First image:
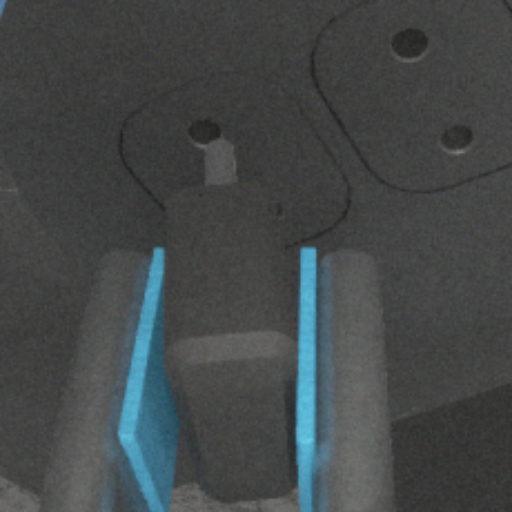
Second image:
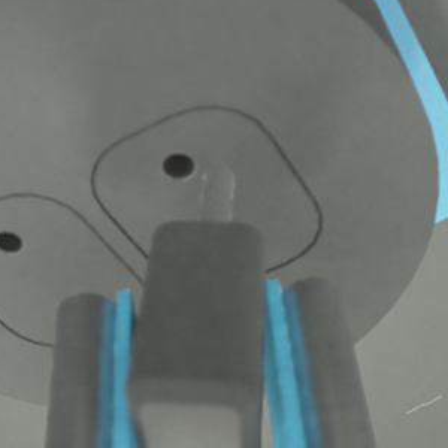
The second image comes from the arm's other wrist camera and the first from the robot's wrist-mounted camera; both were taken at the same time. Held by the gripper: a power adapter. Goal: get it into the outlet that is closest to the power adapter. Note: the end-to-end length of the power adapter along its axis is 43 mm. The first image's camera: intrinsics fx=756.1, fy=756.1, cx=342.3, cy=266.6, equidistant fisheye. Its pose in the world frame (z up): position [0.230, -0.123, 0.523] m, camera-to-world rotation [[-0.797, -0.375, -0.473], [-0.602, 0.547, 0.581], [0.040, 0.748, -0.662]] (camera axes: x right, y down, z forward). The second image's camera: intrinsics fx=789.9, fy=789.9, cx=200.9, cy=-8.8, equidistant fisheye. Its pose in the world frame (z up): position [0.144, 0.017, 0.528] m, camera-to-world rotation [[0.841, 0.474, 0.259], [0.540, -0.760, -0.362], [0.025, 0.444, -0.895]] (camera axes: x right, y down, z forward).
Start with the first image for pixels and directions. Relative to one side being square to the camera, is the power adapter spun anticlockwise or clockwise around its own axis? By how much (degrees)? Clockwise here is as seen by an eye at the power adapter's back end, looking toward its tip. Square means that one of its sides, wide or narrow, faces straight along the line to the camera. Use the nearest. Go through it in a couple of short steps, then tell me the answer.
Across its tip, its midline runs from (211, 199) to (238, 196)
Square to the camera, that would run from (211, 198) to (238, 197)
So it's rolled about 2° anticlockwise
=> Anticlockwise, 2°

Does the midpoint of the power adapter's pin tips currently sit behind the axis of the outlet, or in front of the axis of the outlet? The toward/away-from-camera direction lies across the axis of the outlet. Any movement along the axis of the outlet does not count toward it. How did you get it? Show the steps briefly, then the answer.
The first image: tip at (224, 197), outlet at (237, 175)
The second image: tip at (221, 219), outlet at (209, 207)
Let g be the gap along the axis, d the offset away from the first image's camera, and s the offset to the right in the first image
s ≈ -1.6 mm
In the first image it looks 3.7 mm out along the axis: 0.67 g + 0.75 d + 0.01 s = 3.7
In the second image it looks 2.0 mm out along the axis: 0.67 g - 0.73 d - 0.1 s = 2.0
Solving: g = 4.1 mm, d = 1.3 mm
=> Behind

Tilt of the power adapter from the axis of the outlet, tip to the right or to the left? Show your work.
Tip at (224, 197)
30 mm back along its center line: (235, 352)
If it were straight, that would be at (210, 358)
The difference has a component of 24.6 px to the right
At about 7.8 px/mm, that's 24.6 / 7.8 = 3.2 mm
Its back end leans asin(3.2 / 30) = 6° that way, so its tip points to the left
=> Left

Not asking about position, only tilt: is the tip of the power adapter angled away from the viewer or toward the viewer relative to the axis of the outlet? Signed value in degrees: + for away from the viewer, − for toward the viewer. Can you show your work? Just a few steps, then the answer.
If it were straight, the power adapter would be seen about 43° from end-on
It's seen about 41° from end-on
Its back end leans 43 - 41 = 2° toward the viewer, so its tip points away from the viewer
=> 2

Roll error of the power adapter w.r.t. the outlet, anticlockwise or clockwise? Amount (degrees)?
Clockwise, 27°

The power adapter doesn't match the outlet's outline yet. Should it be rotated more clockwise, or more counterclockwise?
It should be rotated more counterclockwise.

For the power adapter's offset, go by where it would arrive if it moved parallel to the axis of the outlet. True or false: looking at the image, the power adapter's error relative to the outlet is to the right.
False
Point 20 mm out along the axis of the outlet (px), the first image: (229, 270)
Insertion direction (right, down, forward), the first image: [-0.04, -0.75, 0.66]
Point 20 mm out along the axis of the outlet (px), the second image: (214, 301)
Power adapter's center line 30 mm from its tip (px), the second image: (206, 382)
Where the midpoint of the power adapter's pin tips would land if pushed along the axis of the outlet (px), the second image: (220, 201)
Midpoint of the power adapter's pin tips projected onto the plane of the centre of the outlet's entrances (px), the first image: (226, 180)
